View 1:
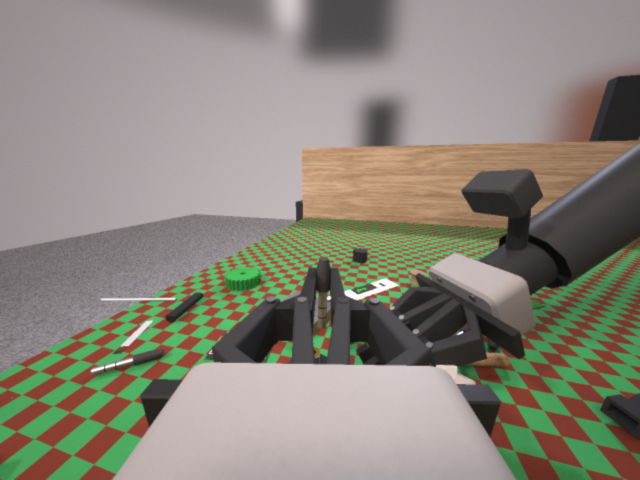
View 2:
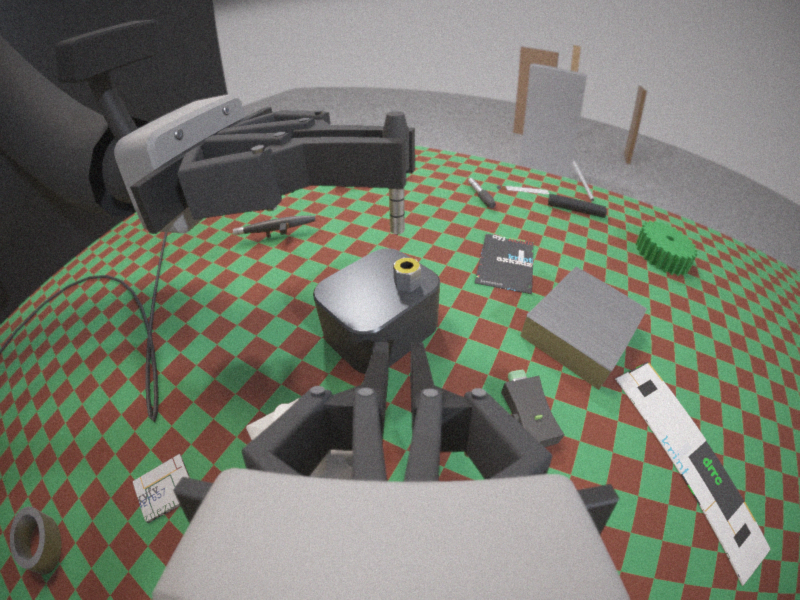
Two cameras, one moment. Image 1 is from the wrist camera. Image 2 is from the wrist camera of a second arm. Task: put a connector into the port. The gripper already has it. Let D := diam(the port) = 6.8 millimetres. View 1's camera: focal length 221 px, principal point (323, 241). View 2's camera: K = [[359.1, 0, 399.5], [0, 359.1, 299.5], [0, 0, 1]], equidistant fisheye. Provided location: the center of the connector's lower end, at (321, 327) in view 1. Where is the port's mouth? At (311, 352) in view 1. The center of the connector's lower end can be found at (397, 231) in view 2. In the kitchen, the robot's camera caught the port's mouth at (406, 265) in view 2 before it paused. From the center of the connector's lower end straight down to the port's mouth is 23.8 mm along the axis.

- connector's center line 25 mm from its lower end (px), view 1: (322, 295)
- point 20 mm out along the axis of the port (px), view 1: (311, 329)
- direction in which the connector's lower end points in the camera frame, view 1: [-0.03, 0.97, 0.25]
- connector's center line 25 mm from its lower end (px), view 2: (396, 179)
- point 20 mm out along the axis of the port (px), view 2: (406, 230)
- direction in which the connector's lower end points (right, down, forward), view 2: [0.01, 0.71, 0.71]
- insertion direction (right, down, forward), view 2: [0.03, 0.73, 0.69]
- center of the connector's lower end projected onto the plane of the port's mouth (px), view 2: (399, 274)
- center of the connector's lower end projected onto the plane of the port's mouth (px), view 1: (321, 354)
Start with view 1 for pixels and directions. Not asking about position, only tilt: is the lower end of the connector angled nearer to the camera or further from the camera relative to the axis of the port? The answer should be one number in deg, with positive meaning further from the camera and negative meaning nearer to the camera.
-1
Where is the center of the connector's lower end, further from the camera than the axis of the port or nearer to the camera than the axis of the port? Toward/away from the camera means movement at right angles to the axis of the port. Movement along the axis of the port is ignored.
nearer
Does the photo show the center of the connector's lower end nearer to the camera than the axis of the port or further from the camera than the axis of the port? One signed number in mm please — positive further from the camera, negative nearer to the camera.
-2
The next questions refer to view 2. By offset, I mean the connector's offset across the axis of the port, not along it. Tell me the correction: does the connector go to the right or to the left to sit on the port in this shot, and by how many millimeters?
To the right, 4 millimeters
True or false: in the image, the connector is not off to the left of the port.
False
